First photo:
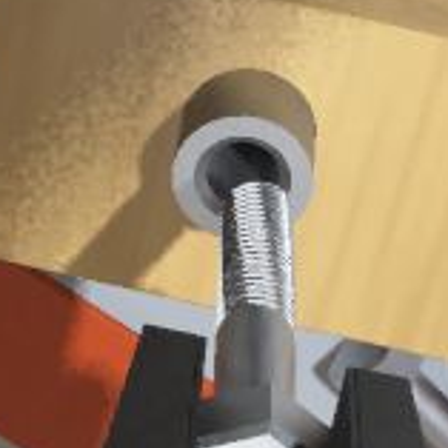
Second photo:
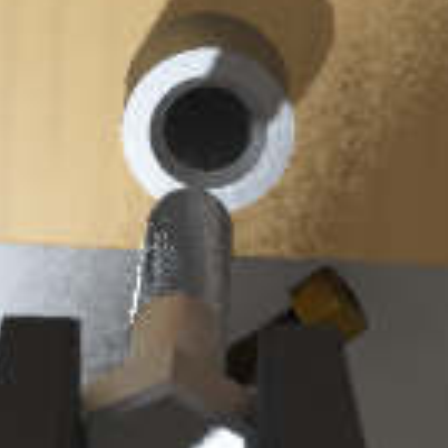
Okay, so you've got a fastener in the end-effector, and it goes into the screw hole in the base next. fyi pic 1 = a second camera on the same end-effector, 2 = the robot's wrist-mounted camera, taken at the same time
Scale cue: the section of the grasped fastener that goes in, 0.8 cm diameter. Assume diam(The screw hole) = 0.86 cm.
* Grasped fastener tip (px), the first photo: (257, 211)
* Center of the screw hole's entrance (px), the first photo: (242, 179)
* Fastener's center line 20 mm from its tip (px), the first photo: (255, 307)
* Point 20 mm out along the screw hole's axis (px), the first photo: (232, 265)
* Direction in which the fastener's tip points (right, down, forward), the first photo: [0.07, -0.49, 0.87]
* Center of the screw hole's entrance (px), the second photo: (208, 132)
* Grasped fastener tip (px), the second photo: (189, 226)
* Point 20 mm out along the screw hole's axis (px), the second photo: (210, 203)
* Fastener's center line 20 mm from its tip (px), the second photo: (181, 310)
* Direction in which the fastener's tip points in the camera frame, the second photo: [0.09, -0.38, 0.92]
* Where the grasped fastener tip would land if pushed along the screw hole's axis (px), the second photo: (189, 174)
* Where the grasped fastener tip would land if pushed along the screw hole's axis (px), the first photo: (263, 151)

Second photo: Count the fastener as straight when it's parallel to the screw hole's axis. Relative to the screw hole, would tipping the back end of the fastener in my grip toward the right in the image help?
Yes

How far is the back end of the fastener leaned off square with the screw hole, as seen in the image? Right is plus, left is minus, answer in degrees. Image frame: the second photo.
-2°

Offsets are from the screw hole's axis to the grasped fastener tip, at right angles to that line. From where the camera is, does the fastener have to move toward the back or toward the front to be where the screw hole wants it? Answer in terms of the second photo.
front

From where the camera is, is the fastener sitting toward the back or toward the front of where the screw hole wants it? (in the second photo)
back

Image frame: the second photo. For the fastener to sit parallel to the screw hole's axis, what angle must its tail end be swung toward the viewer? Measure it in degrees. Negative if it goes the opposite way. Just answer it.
0

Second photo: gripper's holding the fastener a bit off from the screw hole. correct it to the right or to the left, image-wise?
to the right

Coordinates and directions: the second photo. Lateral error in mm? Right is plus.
-1.9 mm
